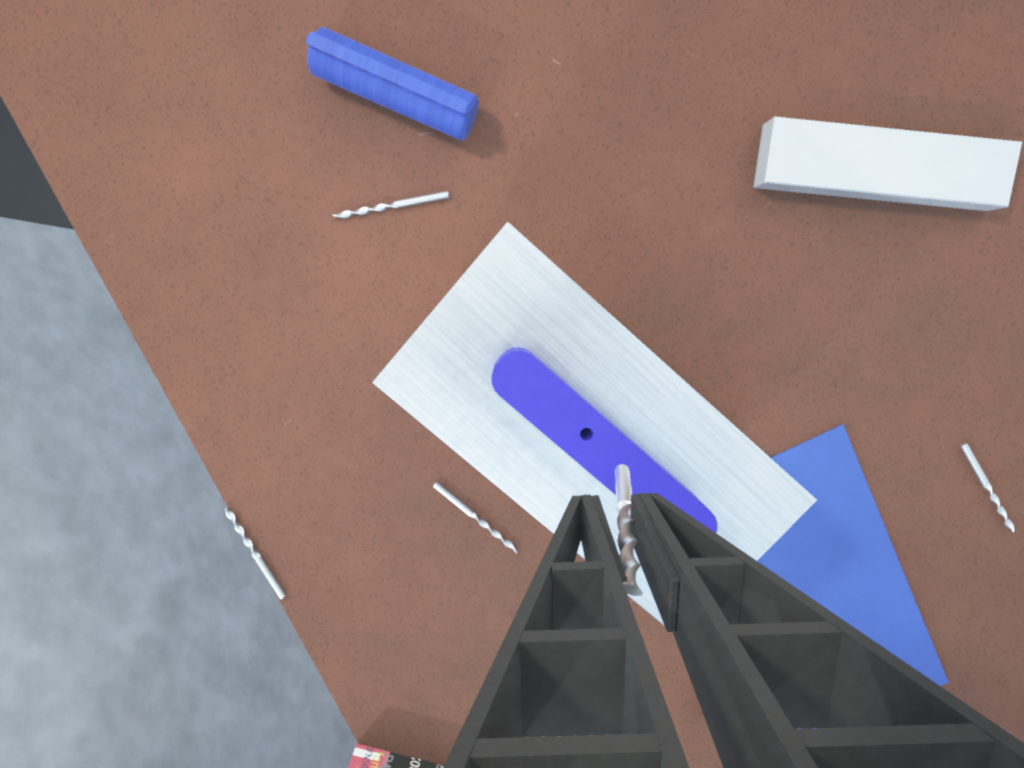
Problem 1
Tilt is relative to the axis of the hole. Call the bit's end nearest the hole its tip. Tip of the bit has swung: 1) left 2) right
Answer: 2
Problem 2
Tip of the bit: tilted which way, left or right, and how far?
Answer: 10° to the right
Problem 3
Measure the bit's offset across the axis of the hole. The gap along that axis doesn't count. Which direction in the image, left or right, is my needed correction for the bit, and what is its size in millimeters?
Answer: Left, 1.7 mm
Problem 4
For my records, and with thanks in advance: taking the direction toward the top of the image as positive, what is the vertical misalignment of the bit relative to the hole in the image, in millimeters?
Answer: +2.5 mm
